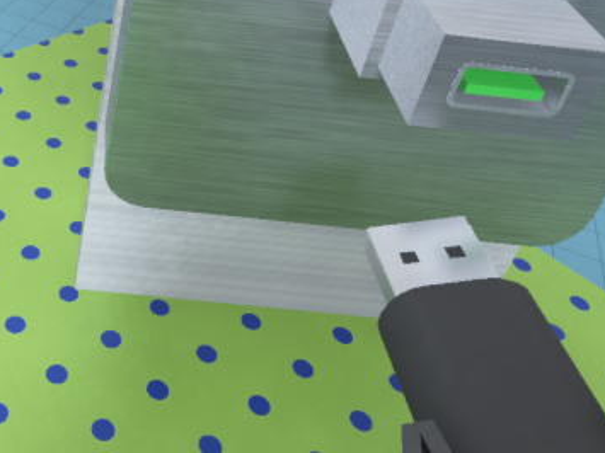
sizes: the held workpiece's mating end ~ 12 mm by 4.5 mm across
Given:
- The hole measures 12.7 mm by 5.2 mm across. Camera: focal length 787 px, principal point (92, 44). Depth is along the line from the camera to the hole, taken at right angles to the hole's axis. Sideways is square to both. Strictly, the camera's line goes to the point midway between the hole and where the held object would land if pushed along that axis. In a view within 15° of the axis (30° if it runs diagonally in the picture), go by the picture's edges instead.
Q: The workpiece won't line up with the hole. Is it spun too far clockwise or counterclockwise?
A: It's spun 16° too far counterclockwise.
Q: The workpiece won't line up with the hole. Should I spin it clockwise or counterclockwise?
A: Spin it 16° clockwise.
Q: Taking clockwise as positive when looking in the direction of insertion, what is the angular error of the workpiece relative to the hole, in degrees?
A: -16°
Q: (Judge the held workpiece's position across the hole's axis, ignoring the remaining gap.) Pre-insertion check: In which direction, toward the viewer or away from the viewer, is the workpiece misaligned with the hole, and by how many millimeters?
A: Away from the viewer, 9 mm
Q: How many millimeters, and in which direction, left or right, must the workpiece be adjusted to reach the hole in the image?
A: 18 mm, right
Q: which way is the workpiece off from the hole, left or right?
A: left
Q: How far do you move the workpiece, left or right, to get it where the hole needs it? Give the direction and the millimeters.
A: 18 mm right
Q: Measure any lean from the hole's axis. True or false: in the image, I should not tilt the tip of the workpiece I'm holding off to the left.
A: True
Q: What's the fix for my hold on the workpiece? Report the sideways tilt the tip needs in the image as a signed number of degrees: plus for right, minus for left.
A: 2°
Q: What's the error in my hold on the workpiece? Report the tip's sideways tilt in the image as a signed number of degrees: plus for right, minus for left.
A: -2°
